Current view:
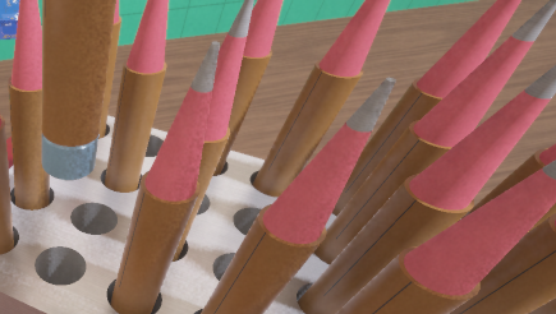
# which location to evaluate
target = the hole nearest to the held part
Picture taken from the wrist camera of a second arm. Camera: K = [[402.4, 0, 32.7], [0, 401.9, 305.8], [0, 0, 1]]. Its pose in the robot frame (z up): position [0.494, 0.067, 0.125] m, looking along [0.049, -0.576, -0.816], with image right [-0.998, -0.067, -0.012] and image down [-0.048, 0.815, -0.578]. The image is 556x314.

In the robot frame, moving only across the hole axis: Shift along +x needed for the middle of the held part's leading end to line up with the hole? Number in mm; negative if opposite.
0.3
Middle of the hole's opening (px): (60, 265)
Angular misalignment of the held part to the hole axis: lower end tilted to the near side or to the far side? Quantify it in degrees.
0°
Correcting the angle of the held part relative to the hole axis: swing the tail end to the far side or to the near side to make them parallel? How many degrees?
0°
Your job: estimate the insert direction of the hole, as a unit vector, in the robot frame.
[0.00, 0.00, -1.00]
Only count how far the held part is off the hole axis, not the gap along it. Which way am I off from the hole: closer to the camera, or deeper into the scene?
Closer to the camera.
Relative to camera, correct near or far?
Far
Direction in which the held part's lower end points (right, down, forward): [0.01, 0.58, 0.82]
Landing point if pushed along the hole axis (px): (61, 269)
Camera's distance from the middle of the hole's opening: 16.2 cm
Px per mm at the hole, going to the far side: 1.9
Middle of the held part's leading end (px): (68, 165)
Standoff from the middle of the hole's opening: 47.6 mm
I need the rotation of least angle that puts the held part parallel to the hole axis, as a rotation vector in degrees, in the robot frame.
[0, 0, 0]
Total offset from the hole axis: 2.1 mm
